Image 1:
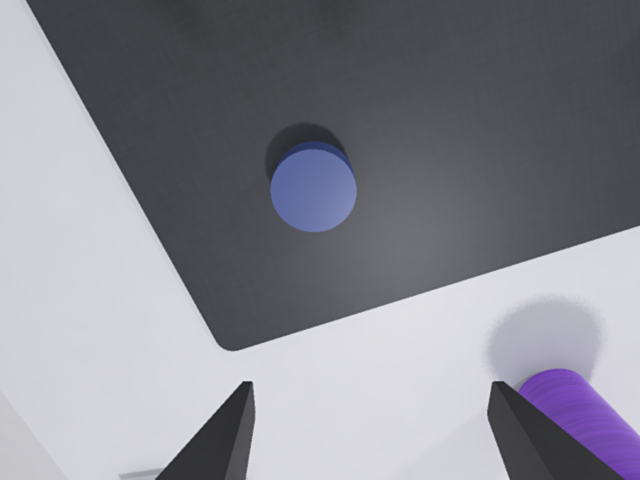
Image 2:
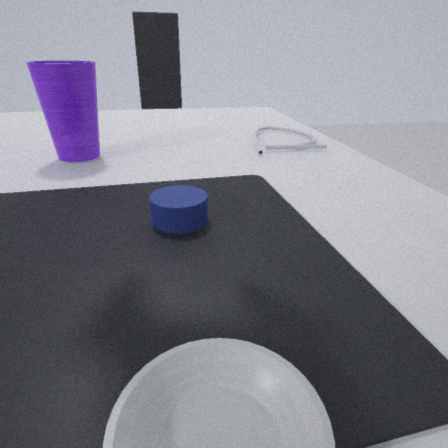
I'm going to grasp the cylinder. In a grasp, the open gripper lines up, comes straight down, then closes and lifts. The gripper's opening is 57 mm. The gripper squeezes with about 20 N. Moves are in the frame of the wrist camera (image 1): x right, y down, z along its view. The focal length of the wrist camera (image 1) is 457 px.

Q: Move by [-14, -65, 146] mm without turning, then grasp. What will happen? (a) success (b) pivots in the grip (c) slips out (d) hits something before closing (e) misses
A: a
